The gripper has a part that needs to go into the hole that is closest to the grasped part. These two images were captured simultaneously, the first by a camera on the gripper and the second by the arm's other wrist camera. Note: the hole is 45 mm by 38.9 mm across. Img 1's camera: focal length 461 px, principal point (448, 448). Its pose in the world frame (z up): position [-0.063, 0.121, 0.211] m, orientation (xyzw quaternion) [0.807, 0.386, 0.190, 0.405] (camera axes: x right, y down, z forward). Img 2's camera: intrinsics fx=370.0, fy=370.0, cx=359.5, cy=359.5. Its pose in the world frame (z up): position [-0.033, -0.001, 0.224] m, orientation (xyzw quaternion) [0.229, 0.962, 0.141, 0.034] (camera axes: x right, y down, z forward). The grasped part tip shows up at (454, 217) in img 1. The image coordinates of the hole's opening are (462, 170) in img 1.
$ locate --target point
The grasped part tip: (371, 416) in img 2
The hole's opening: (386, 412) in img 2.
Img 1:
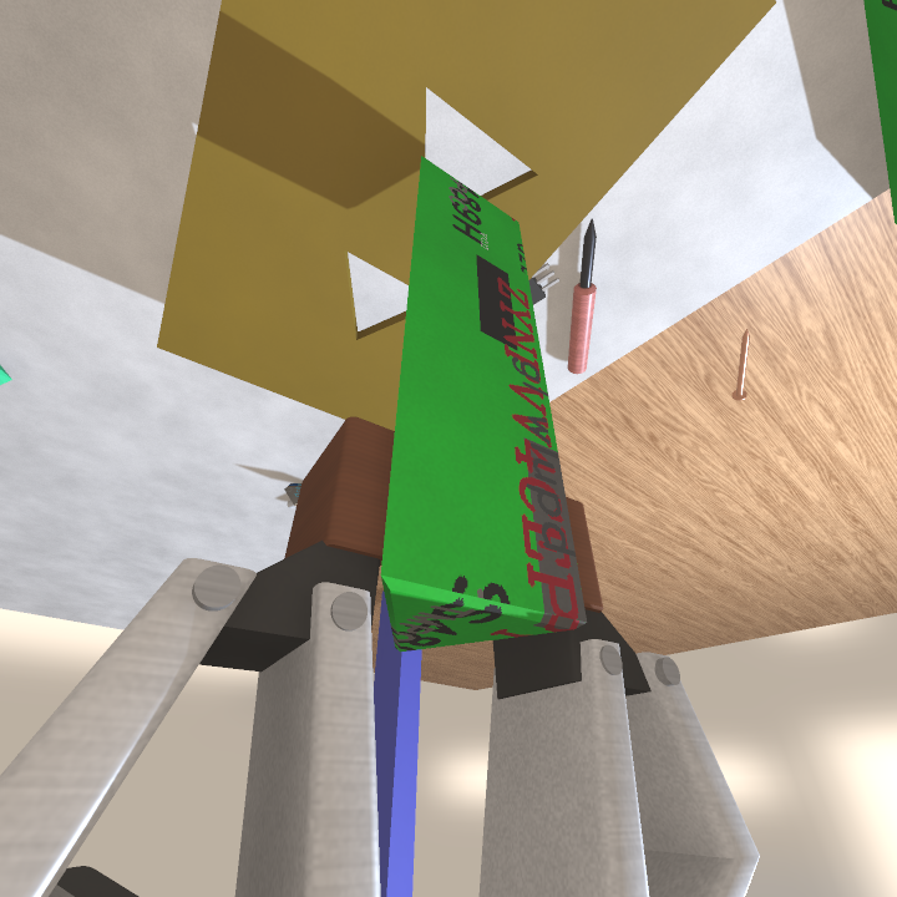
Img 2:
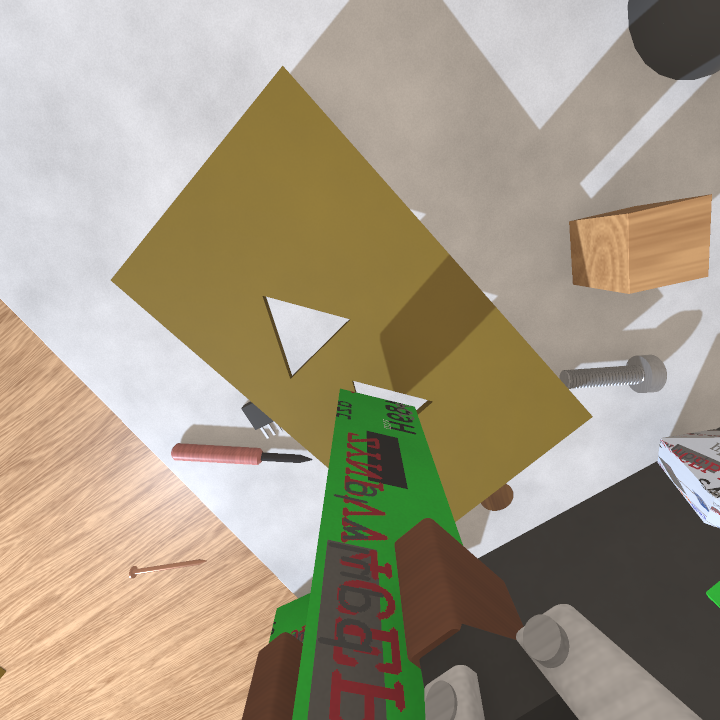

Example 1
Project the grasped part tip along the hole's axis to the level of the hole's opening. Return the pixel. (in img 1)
(454, 197)
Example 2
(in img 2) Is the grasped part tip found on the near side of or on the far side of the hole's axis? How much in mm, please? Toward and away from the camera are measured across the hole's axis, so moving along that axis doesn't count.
near side, 6 mm
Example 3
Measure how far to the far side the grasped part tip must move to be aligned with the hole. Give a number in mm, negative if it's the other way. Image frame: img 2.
+6
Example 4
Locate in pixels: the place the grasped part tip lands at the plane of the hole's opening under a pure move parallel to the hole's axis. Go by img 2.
(370, 404)
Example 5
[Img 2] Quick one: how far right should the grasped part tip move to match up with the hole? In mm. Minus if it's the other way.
+8
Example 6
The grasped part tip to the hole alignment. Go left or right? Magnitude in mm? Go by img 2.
right, 8 mm
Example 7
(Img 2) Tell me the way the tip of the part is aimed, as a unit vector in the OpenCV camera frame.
[0.00, -0.29, 0.96]
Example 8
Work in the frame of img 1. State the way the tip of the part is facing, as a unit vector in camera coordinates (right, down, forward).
[0.01, -0.80, 0.60]
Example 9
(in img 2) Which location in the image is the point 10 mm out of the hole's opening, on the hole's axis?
(387, 421)
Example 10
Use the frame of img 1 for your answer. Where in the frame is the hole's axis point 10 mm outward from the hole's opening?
(463, 183)
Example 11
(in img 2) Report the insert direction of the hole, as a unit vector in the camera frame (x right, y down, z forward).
[0.00, -0.29, 0.96]
